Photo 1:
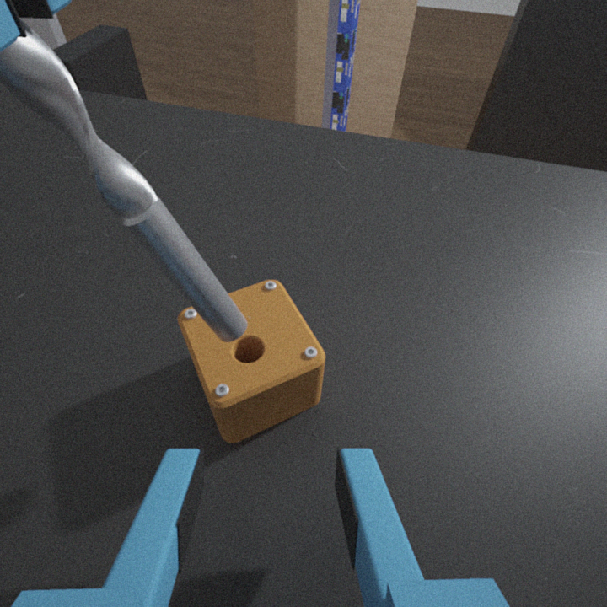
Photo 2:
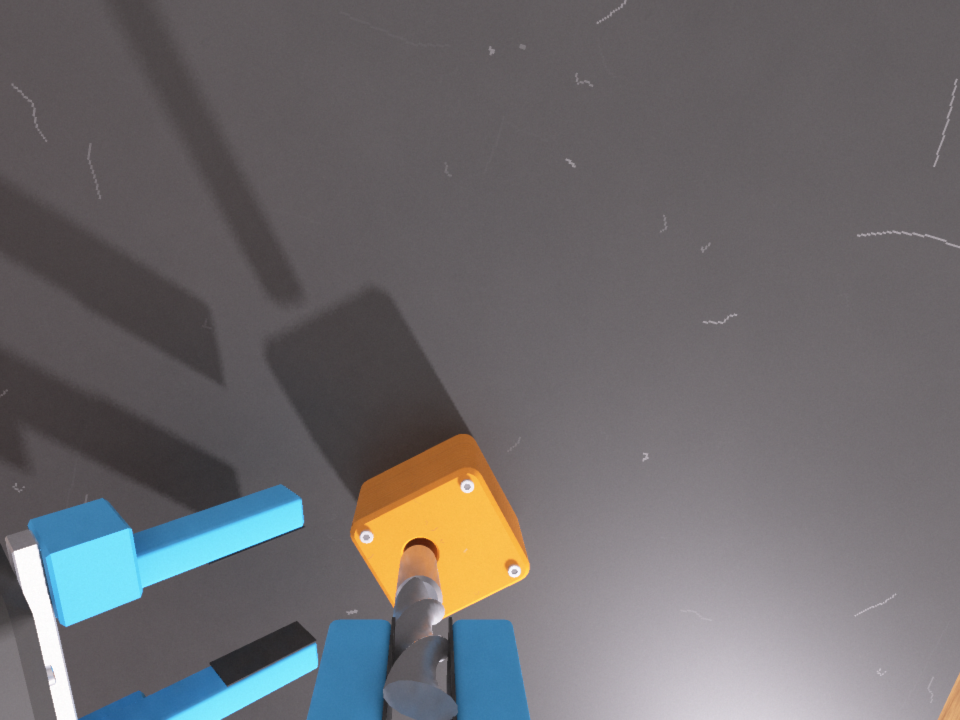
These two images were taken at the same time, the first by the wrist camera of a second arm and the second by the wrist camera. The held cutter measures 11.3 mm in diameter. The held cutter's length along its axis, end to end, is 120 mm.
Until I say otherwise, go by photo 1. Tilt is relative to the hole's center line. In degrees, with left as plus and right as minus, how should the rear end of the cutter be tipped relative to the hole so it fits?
-19°

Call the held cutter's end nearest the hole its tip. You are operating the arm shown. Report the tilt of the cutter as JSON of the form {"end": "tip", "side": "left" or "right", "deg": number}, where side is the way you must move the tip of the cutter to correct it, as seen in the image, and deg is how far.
{"end": "tip", "side": "left", "deg": 19}

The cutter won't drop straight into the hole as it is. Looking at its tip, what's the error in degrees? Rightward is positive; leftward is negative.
+19°

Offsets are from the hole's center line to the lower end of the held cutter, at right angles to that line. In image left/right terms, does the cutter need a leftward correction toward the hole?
No

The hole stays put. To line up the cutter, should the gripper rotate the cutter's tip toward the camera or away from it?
Rotate the tip 7° away from the camera.

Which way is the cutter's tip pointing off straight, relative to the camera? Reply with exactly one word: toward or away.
toward
